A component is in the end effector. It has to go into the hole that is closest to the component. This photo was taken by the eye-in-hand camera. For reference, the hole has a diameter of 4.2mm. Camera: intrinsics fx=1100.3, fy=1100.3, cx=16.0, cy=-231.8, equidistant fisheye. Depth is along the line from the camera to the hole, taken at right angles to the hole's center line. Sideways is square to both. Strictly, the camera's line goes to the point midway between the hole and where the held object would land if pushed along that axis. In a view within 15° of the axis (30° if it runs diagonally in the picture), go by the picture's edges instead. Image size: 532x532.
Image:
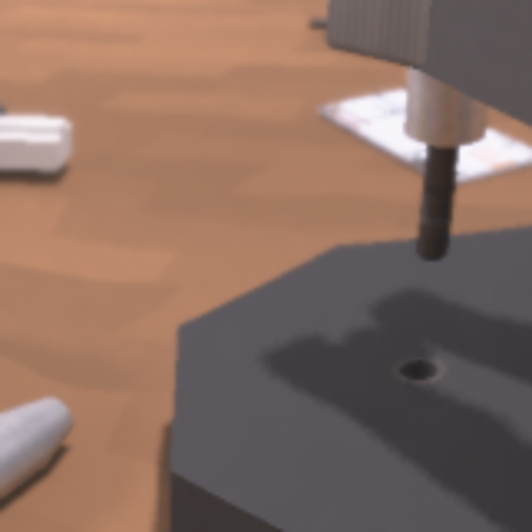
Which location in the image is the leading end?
(431, 256)
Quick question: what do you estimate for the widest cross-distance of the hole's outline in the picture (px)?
38 px
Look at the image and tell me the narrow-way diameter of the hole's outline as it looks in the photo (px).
19 px
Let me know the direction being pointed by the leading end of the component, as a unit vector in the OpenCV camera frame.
[-0.01, 1.00, 0.00]
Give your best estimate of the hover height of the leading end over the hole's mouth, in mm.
15 mm
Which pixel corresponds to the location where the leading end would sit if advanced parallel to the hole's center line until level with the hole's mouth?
(424, 372)
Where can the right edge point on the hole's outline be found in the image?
(437, 370)
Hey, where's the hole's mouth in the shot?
(418, 370)
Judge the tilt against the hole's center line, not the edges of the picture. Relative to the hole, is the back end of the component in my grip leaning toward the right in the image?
Yes
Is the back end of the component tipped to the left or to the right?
right
